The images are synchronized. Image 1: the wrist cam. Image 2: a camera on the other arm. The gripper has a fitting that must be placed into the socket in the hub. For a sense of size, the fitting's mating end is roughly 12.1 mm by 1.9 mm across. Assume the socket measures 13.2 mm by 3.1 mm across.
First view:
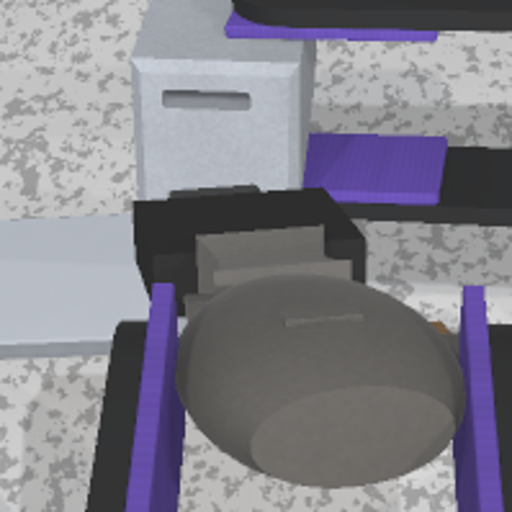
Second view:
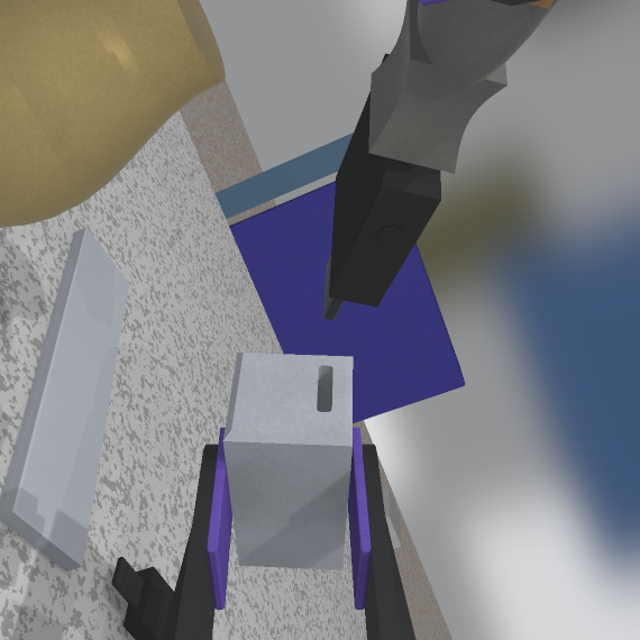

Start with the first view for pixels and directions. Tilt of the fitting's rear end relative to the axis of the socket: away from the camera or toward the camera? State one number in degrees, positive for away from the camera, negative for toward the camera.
-18.0

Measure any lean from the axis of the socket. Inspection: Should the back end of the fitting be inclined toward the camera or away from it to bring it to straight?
The back end should be inclined 18.0° away from the camera.

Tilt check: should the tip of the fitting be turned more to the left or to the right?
right

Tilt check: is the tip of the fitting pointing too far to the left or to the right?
left

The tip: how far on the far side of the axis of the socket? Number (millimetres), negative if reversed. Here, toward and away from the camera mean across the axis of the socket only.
-1.2

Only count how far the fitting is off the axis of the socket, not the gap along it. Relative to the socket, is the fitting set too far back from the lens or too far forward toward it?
Too far forward toward the lens, 1.2 mm.
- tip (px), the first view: [212, 193]
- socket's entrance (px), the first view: [206, 100]
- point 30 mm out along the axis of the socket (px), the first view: [181, 201]
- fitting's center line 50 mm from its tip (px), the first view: [281, 312]
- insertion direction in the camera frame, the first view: [0.05, -0.53, 0.85]
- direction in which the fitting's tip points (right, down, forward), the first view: [-0.21, -0.29, 0.94]
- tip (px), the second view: [329, 292]
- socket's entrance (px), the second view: [325, 388]
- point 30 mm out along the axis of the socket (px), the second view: [329, 270]
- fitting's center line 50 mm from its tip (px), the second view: [451, 40]
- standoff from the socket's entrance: 28.3 mm
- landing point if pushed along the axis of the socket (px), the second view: [325, 402]
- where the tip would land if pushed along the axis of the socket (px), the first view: [233, 99]

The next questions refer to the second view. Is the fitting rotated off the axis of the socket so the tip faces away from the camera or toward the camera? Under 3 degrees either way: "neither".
away

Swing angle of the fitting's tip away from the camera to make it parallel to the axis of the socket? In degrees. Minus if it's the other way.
-15.0

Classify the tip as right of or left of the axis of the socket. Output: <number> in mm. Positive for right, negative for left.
0.3
